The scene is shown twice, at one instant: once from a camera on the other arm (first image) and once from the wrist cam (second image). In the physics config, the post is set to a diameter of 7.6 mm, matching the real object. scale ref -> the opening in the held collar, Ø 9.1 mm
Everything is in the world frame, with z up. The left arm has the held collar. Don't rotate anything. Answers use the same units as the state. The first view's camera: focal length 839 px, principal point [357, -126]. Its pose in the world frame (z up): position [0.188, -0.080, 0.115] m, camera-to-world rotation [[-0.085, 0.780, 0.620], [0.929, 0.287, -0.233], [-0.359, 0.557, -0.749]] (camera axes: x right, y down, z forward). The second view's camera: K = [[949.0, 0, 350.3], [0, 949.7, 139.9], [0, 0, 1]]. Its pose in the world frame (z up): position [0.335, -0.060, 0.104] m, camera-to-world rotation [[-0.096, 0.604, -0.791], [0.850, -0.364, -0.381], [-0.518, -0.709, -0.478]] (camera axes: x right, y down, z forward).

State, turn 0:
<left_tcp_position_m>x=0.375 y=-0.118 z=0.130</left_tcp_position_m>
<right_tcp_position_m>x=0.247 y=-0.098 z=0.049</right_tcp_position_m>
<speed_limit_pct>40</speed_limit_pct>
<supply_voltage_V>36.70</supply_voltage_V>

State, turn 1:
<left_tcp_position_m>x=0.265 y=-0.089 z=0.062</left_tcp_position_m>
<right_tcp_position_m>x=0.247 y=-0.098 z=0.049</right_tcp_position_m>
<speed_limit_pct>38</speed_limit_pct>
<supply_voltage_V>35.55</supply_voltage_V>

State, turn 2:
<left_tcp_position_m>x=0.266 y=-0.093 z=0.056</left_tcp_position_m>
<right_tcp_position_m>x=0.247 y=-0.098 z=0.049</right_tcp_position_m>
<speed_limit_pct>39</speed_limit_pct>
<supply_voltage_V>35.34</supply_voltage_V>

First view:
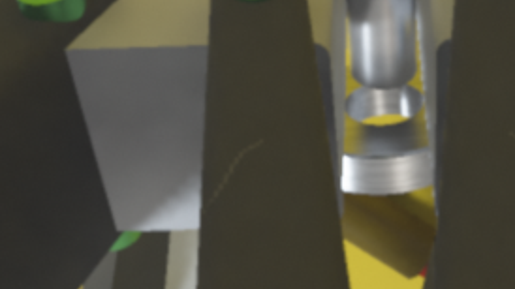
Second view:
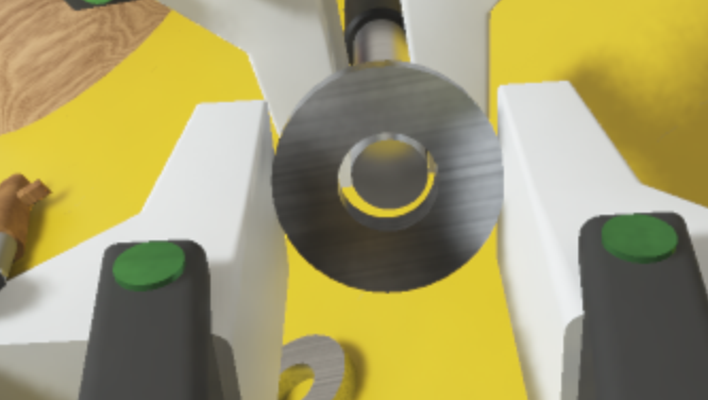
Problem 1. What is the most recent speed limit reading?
39%

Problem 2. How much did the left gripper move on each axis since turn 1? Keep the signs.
x=0.001 y=-0.004 z=-0.006

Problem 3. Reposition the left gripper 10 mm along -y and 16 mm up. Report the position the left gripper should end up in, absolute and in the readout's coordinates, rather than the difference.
x=0.266 y=-0.103 z=0.072
